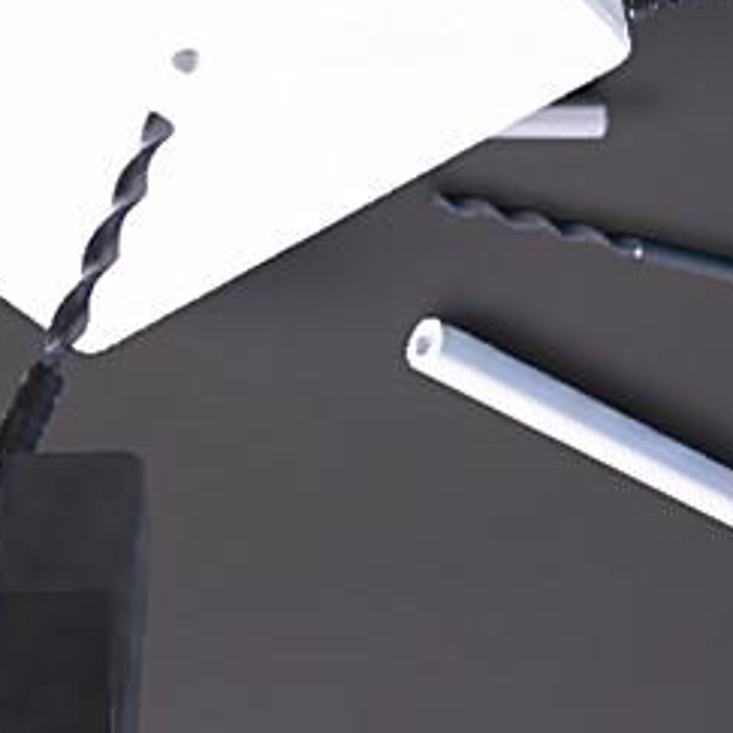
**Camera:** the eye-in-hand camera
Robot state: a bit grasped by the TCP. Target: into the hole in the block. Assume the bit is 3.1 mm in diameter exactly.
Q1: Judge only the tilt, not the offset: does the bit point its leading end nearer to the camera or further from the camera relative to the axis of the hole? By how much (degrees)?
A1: 1 deg nearer

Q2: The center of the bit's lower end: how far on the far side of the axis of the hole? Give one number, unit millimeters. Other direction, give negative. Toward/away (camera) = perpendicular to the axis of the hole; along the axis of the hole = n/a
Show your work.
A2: Leading end at (162, 120), hole at (187, 61)
Gap along the axis ≈ 7.7 mm
Pushed straight in, it lands at (166, 63)
Its miss has a component of 3.7 px further from the camera
Scale that way ≈ 8.02 px/mm
Offset = 3.7 / 8.02 = 0.5 mm
So: 0.5

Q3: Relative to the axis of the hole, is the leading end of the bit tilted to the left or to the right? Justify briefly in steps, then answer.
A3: Leading end at (162, 120)
30 mm back along its center line: (45, 376)
If it were straight, that would be at (145, 388)
The difference has a component of 100.5 px to the left
At about 12.95 px/mm, that's 100.5 / 12.95 = 7.8 mm
Its rear end leans asin(7.8 / 30) = 15° that way, so its leading end points to the right
So: Right

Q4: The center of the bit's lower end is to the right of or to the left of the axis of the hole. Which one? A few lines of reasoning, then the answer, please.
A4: Leading end at (162, 120), hole at (187, 61)
Gap along the axis ≈ 7.7 mm
Pushed straight in, it lands at (166, 63)
Its miss has a component of 21.3 px to the left
Scale that way ≈ 10.75 px/mm
Offset = 21.3 / 10.75 = 2.0 mm
So: Left
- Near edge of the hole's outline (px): (188, 47)
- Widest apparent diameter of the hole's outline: 36 px
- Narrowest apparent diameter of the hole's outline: 27 px
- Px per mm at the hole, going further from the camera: 8.0
